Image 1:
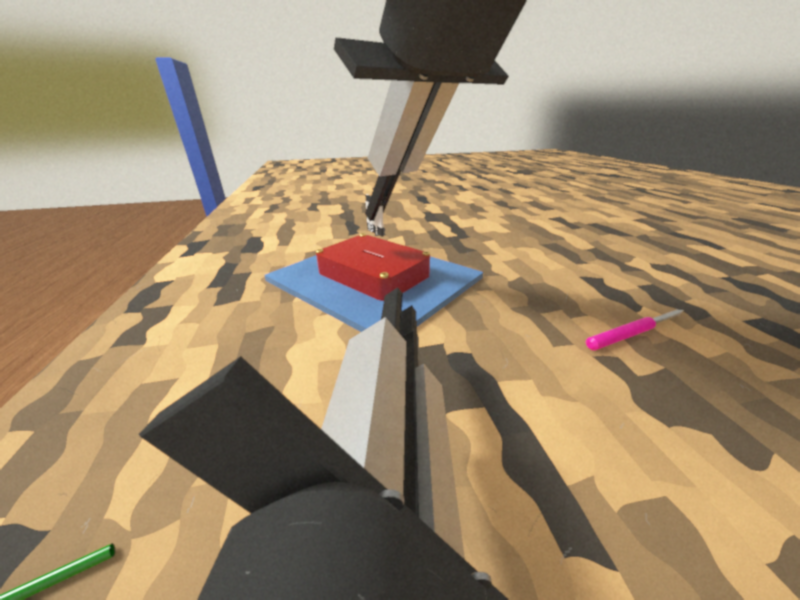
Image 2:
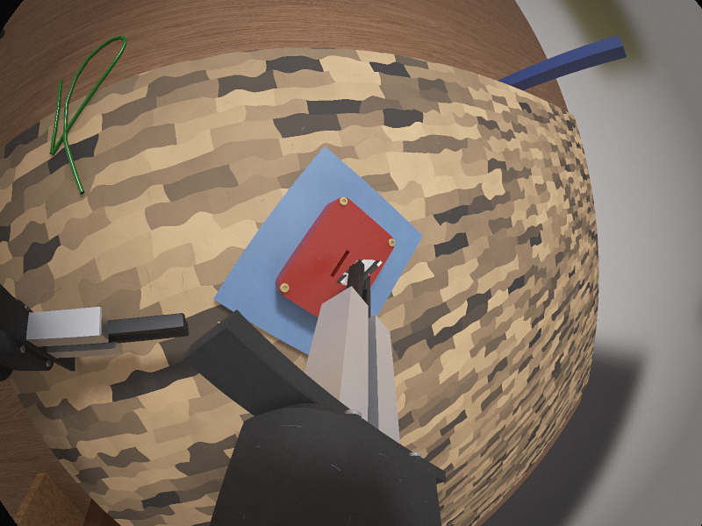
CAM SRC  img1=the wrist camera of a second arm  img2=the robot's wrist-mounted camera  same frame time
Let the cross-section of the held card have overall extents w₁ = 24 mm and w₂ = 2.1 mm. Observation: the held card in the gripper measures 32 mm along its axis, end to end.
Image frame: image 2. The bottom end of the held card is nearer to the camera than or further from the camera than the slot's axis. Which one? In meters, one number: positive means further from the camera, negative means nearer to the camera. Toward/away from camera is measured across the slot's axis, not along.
-0.002
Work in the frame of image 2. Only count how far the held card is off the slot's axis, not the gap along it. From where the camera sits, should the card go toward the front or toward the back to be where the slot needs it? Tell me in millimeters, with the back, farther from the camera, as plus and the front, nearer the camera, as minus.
+2 mm
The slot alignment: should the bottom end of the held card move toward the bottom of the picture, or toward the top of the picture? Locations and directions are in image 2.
up
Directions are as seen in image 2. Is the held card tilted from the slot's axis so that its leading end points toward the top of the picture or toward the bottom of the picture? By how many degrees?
0 degrees
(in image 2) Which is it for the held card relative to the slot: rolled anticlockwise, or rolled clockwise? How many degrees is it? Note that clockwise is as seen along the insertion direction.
clockwise, 14 degrees
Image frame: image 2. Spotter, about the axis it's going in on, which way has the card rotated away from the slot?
Clockwise
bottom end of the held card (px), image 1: (375, 233)
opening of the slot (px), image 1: (372, 253)
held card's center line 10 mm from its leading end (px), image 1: (374, 222)
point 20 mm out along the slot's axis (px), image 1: (371, 233)
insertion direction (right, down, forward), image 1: [0.01, 0.86, 0.51]
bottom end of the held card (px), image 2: (348, 271)
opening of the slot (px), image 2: (340, 263)
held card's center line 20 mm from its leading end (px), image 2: (360, 272)
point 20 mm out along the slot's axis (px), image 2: (350, 264)
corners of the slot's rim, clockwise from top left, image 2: (347, 250), (349, 252), (333, 277), (330, 275)
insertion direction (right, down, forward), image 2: [-0.45, -0.05, 0.89]
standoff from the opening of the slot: 0.021 m
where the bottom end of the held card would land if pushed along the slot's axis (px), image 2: (337, 269)
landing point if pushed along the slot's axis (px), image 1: (376, 255)
